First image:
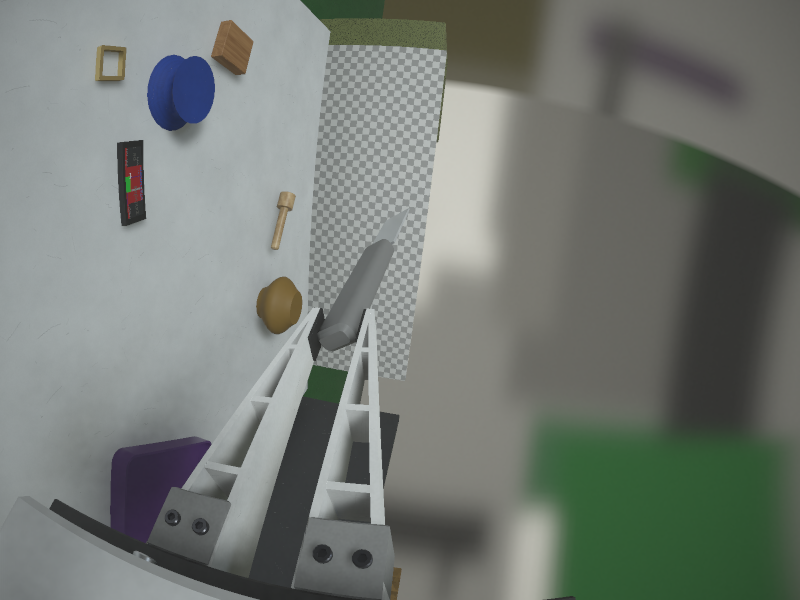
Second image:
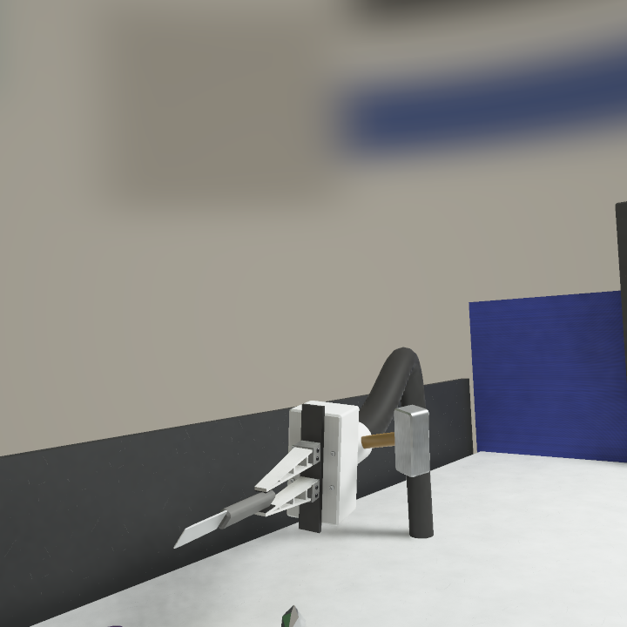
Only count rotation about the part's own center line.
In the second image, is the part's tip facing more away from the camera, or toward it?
Toward
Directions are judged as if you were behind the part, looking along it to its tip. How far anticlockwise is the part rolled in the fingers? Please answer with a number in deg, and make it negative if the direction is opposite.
31
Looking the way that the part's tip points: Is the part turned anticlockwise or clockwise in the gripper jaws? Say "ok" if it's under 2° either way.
Anticlockwise
